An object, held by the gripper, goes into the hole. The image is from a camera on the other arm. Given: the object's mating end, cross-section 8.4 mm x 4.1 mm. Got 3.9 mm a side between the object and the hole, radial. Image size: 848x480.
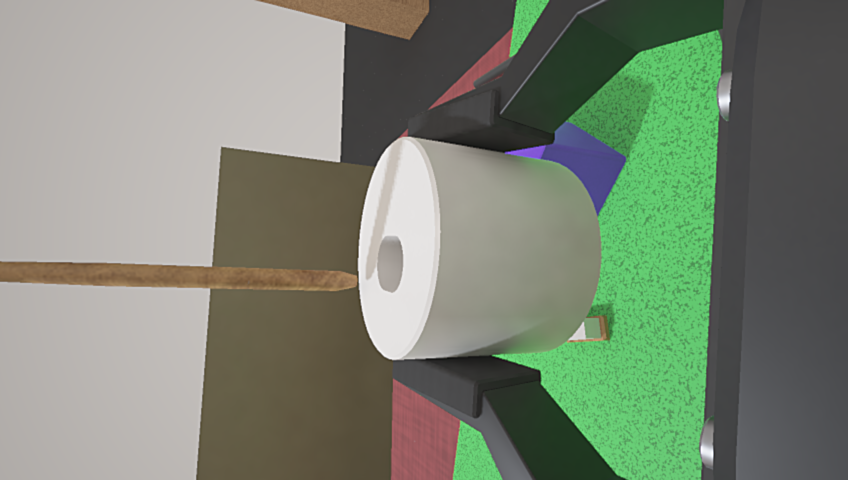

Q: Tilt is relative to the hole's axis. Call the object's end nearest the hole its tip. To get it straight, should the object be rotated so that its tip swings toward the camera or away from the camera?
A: Away from the camera

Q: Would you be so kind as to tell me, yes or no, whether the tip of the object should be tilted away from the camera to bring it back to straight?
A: Yes

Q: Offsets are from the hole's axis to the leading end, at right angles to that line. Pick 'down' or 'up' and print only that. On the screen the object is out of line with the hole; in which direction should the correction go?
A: up

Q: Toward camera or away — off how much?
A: 15 mm away from the camera.
